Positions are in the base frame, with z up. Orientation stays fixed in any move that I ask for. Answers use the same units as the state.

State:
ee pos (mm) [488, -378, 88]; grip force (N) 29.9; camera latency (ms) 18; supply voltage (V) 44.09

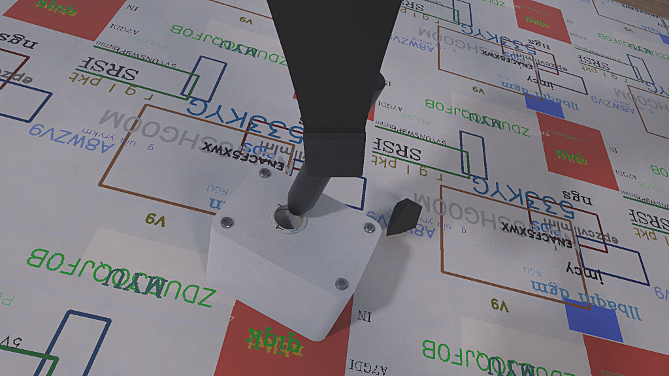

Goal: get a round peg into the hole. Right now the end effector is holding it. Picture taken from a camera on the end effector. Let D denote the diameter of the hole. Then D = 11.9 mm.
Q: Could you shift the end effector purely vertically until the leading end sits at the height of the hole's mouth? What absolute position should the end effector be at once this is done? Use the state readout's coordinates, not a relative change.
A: [488, -378, 86]
